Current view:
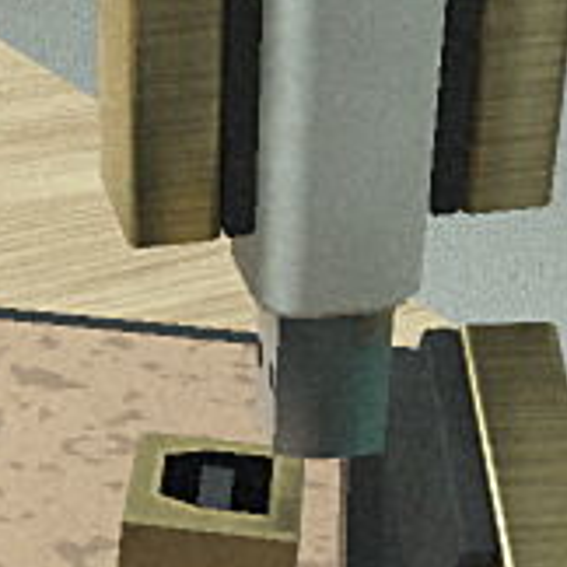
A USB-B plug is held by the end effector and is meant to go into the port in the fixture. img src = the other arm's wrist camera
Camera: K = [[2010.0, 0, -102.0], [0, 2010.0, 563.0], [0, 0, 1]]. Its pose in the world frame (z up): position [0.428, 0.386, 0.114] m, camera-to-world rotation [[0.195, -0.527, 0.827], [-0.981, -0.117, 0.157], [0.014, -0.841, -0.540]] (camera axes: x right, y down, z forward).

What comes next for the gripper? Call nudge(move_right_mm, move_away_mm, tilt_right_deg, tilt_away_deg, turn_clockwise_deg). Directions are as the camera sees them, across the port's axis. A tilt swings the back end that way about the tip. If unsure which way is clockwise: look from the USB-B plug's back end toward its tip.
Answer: nudge(-6.3, -2.2, 4, 3, 16)

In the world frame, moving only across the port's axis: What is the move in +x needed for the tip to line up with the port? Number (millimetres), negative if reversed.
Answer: -2

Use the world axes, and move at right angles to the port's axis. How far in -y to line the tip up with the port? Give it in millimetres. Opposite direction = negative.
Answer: -6

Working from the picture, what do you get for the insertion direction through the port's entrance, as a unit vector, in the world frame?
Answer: [0.00, 0.00, -1.00]

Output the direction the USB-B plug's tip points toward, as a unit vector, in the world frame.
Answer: [0.05, -0.08, -1.00]

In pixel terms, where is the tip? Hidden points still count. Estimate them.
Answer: (315, 431)

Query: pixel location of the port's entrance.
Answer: (216, 480)

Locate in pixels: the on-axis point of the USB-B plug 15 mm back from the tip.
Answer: (325, 234)

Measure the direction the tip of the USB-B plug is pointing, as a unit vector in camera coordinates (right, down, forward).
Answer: [0.07, 0.82, 0.57]

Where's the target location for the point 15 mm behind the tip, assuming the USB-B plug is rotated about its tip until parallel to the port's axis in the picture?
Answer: (344, 230)

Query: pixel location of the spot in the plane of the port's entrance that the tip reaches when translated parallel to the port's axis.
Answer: (309, 475)
